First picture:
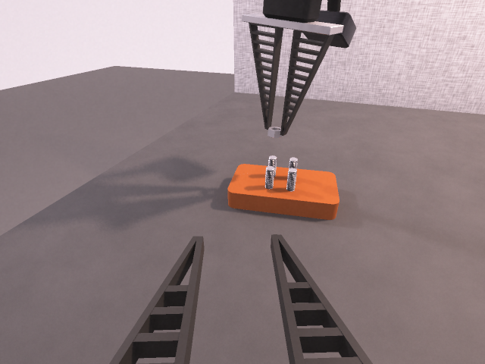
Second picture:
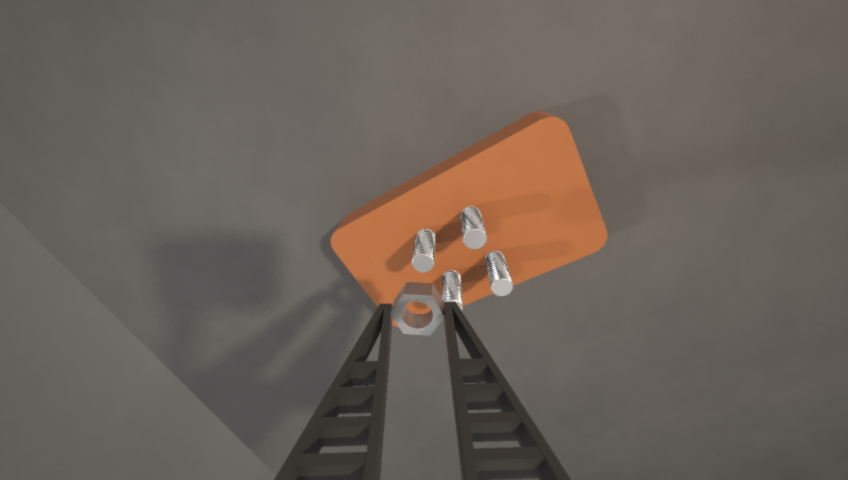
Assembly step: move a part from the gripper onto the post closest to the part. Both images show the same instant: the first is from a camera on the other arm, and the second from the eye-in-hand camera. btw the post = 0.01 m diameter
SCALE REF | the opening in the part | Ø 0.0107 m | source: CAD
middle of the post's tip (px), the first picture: [272, 157]
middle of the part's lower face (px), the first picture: [274, 136]
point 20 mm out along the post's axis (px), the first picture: [273, 141]
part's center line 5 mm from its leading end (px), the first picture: [275, 131]
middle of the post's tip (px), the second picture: [422, 263]
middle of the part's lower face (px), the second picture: [419, 301]
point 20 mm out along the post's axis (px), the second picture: [419, 290]
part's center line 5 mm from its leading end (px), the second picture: [418, 309]
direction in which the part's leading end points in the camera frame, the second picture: [0.07, -0.36, 0.93]
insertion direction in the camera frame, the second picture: [0.06, -0.46, 0.89]
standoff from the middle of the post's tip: 27 mm
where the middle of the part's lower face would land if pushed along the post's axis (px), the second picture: [424, 262]
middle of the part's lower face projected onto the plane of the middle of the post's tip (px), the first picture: [273, 157]
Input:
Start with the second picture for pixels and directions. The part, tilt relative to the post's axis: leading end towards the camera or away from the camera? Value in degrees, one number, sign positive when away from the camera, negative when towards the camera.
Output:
6
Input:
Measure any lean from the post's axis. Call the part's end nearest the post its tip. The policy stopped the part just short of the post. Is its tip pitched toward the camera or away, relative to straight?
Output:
Its tip is pitched away from the camera.
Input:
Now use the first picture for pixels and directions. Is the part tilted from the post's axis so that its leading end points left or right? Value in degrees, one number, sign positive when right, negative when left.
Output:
-3
